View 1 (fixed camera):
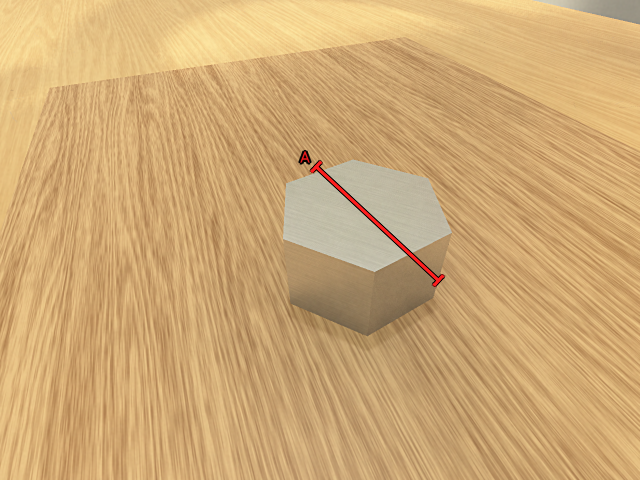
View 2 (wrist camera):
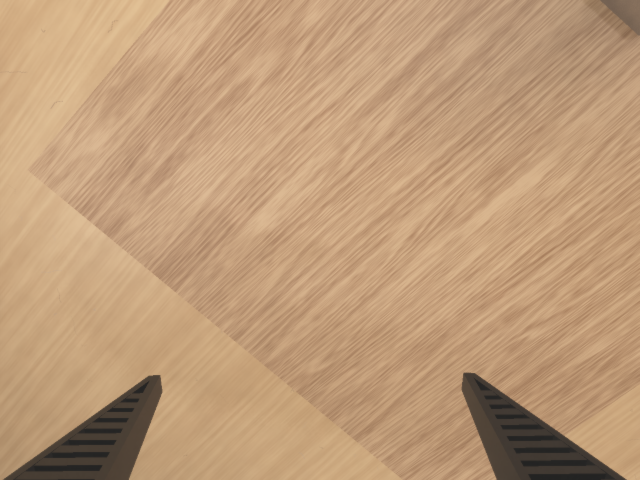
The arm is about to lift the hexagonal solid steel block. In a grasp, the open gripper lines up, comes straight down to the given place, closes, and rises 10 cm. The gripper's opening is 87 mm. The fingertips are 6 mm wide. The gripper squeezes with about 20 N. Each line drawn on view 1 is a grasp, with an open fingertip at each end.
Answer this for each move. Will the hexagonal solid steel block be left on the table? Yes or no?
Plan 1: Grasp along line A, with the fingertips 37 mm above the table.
No
